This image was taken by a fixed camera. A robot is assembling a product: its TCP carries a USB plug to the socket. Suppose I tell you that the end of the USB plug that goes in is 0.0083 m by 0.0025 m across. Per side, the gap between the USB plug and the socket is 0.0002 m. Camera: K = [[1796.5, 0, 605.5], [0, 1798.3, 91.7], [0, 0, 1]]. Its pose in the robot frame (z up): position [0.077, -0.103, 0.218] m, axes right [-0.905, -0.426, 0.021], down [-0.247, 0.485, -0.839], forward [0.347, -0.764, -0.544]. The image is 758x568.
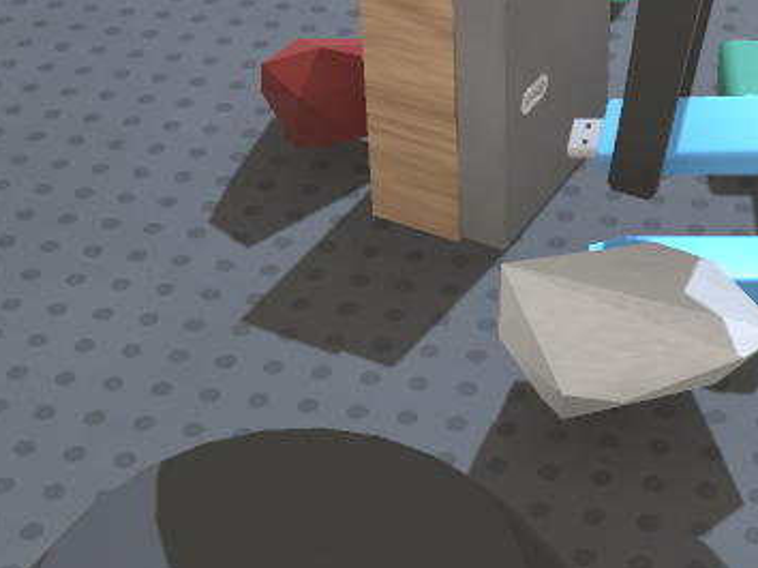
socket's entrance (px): (534, 93)
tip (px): (571, 138)
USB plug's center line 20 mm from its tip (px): (674, 136)
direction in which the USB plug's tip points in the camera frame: [-0.95, 0.03, 0.31]
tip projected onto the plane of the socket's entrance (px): (517, 122)
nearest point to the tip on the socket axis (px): (588, 109)
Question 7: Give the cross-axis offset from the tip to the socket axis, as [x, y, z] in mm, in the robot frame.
[0.0, -7.3, 2.3]
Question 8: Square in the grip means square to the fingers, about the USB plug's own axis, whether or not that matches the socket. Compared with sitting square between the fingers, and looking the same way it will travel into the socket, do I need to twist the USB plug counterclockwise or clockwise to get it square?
clockwise
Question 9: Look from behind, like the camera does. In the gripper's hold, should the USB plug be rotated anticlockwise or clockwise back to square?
It should be rotated clockwise by 22 degrees.
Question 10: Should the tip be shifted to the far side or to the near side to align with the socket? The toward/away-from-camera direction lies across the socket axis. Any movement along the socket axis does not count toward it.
far side
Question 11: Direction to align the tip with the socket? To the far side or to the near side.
far side
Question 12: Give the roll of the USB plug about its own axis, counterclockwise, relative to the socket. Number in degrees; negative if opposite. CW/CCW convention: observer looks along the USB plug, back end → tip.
21
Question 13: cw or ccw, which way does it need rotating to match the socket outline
cw
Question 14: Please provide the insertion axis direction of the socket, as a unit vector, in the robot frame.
[1.00, 0.00, 0.00]
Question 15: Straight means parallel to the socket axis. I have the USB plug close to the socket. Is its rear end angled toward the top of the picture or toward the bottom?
Top
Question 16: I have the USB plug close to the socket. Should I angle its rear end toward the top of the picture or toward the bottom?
Bottom
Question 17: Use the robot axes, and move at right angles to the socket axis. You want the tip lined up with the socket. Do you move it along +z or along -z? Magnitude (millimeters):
2.3 mm +z
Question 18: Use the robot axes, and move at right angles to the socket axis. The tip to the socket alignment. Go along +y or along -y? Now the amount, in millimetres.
7.3 mm -y
